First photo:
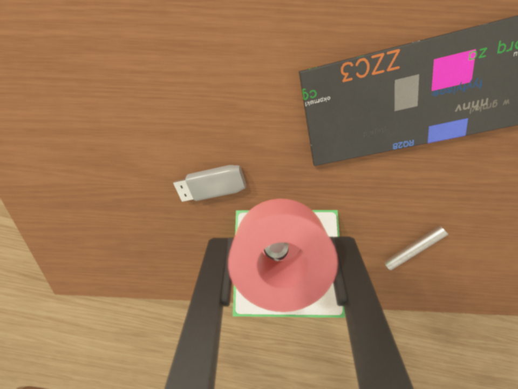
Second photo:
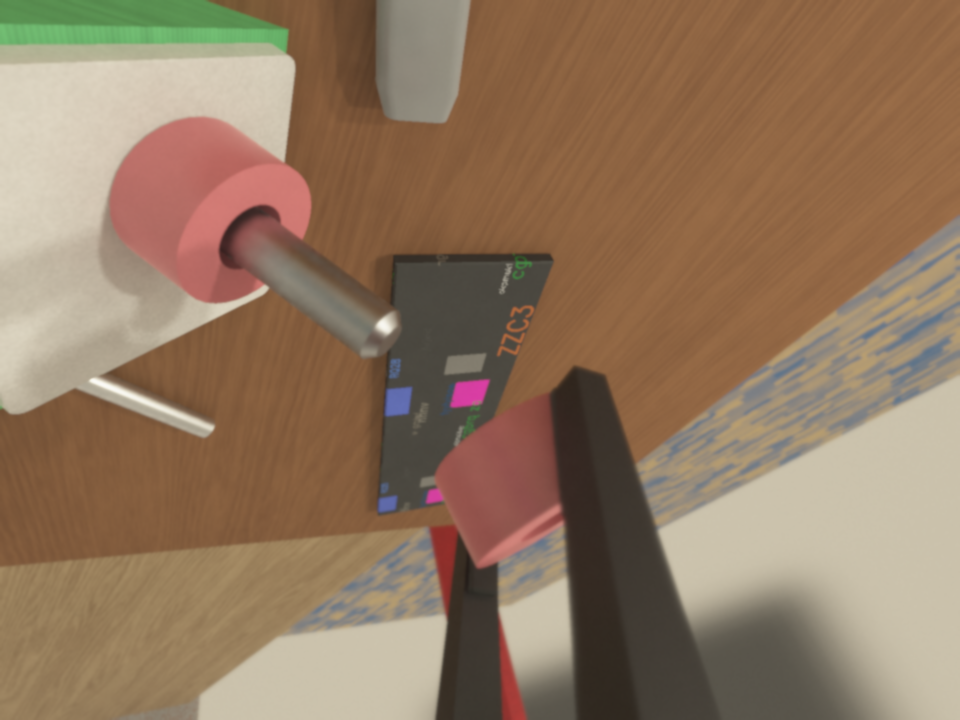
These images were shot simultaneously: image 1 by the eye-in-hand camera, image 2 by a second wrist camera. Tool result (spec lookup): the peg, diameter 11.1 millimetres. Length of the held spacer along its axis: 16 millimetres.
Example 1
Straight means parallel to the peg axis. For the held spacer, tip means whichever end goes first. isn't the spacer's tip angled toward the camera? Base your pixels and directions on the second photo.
no

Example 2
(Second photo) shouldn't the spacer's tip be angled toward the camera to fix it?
yes

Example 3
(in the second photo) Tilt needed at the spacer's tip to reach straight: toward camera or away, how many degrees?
Toward, 20°

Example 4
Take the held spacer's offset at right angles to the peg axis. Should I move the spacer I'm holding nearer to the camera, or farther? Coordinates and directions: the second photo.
I should move it nearer.

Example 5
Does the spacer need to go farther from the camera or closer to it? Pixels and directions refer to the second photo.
Closer to the camera, by 0.7 mm.

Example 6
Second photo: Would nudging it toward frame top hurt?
No

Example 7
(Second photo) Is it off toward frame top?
No

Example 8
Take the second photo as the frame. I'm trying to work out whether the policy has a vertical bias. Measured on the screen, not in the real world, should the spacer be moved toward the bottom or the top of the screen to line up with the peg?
Top

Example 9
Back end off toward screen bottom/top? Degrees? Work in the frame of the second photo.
Toward screen bottom, 21°

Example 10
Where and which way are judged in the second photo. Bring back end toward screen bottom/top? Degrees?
Toward screen top, 21°
